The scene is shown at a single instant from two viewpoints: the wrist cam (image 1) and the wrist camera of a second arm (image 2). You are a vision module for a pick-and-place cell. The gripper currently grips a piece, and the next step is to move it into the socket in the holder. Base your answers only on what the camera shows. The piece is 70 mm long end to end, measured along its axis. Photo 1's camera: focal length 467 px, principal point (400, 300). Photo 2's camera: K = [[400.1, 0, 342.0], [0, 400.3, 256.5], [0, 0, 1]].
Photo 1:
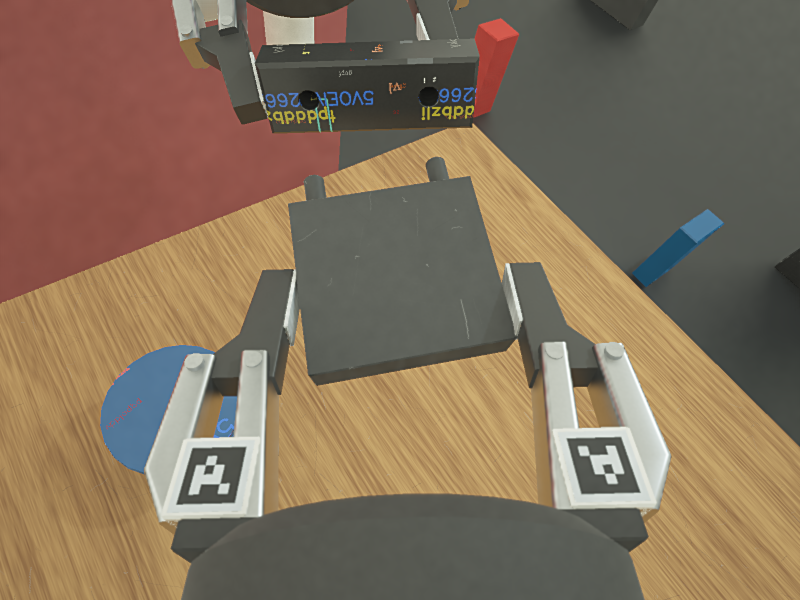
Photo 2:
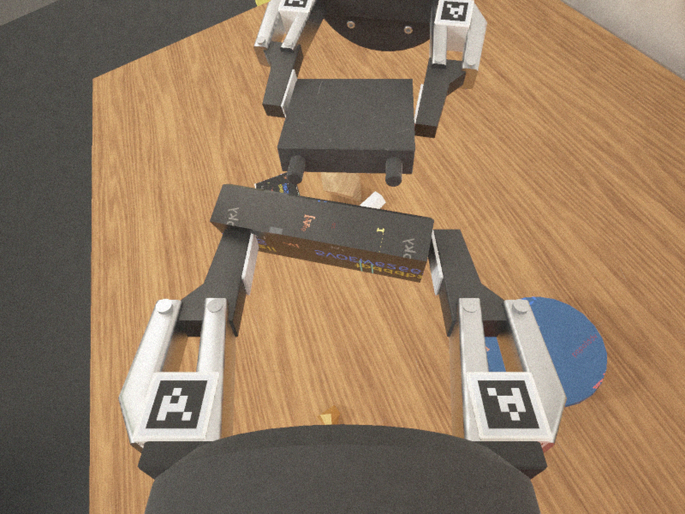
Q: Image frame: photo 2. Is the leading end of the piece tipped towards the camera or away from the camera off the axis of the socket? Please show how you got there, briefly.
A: Leading end at (343, 180)
50 mm back along its center line: (351, 112)
If it were straight, that would be at (367, 86)
The difference has a component of 23.7 px away from the camera
At about 1.38 px/mm, that's 23.7 / 1.38 = 17.2 mm
Its tail end leans asin(17.2 / 50) = 20° that way, so its leading end points towards the camera
Answer: Towards
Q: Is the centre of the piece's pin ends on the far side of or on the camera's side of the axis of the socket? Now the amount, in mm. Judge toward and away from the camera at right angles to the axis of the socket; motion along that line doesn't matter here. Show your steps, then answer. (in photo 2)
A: Photo 2: leading end at (343, 180), socket at (330, 213)
Photo 1: leading end at (374, 170), socket at (368, 99)
Let g be the gap along the axis, d the offset away from photo 2's camera, and s the offset to the right in photo 2
s ≈ 1.7 mm
In photo 2 it looks 15.1 mm out along the axis: 0.92 g - 0.38 d = 15.1
In photo 1 it looks 22.8 mm out along the axis: 0.45 g + 0.84 d + 0.3 s = 22.8
Solving: g = 22.4 mm, d = 14.5 mm
Answer: 14.5 mm to the far side
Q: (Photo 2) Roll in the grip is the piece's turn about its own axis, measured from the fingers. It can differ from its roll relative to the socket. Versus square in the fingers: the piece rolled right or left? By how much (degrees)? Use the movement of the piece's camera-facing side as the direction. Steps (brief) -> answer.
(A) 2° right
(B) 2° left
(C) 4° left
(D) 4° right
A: Across its leading end, its midline runs from (286, 179) to (401, 181)
Square in the fingers, that would run from (286, 178) to (401, 183)
So it's rolled about 2° left
Answer: B
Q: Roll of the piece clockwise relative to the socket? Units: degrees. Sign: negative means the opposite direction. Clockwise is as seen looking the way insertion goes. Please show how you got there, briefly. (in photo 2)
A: Across its leading end, its midline runs from (286, 179) to (401, 181)
Matched to the socket, that would run from (286, 179) to (401, 181)
So it's rolled about 0°
Answer: 0
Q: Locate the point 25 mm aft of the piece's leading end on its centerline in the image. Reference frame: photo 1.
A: (387, 232)
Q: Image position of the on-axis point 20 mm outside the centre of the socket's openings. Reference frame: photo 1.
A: (367, 128)
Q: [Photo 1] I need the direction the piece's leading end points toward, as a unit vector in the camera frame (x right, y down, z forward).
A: [-0.19, -0.91, 0.36]
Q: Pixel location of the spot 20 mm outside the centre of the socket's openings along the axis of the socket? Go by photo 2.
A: (342, 167)
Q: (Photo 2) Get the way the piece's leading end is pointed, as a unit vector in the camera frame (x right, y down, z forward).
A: [-0.08, 0.80, -0.60]
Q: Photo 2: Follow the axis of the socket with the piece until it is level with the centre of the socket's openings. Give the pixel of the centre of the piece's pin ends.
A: (331, 228)
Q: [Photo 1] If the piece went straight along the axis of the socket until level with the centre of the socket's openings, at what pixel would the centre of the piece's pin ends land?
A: (375, 136)
